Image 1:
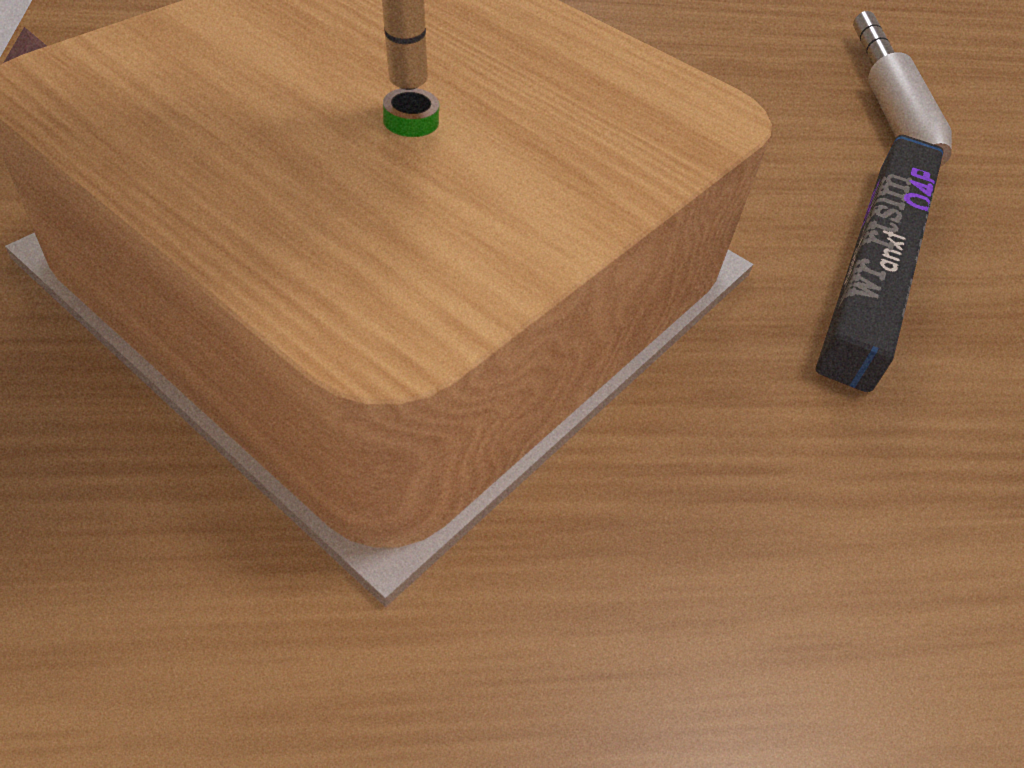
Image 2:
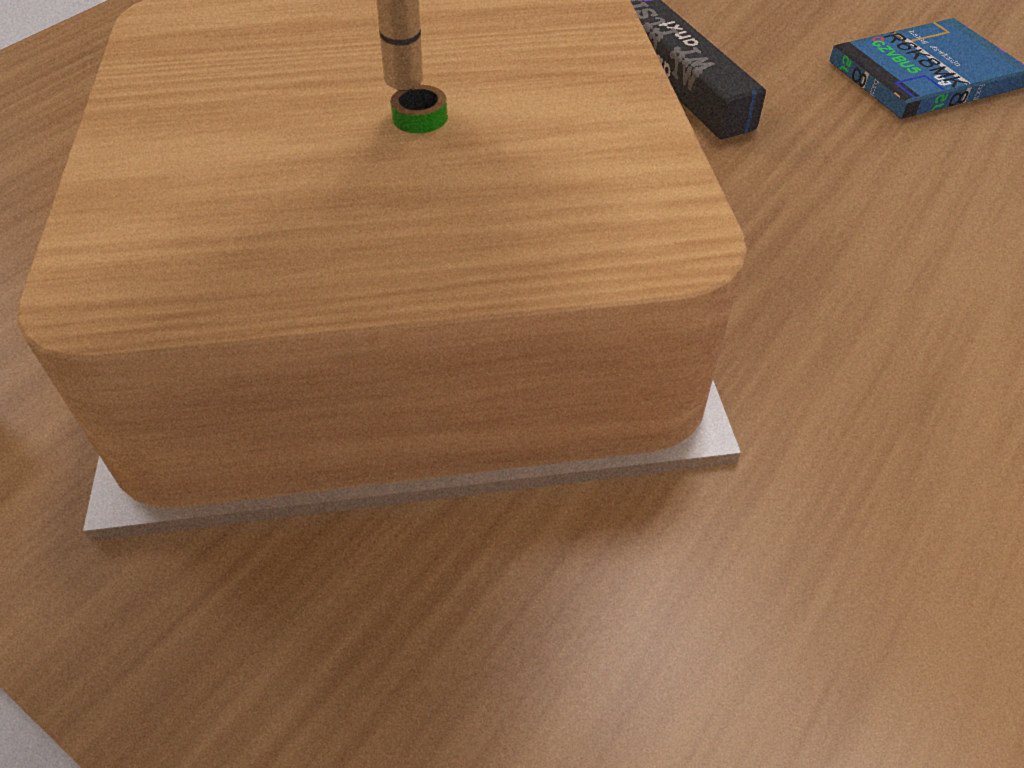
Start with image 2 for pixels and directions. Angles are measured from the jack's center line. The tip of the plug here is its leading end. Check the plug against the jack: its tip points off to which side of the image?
Left

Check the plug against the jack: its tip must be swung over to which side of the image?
Right

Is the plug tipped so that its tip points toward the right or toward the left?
Its tip points toward the left.

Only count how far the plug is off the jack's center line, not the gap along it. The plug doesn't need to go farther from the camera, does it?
No, it doesn't.

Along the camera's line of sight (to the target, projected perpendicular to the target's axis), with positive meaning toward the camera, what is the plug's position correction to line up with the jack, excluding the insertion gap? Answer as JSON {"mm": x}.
{"mm": 1}

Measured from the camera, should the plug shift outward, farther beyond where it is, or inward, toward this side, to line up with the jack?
Inward

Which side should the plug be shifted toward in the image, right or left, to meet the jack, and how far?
Right, 2 mm

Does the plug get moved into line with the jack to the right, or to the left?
right

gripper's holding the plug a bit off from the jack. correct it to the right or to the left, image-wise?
to the right

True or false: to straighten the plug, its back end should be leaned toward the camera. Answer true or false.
false

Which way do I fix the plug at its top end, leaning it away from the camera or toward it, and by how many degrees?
Away from the camera, 7°
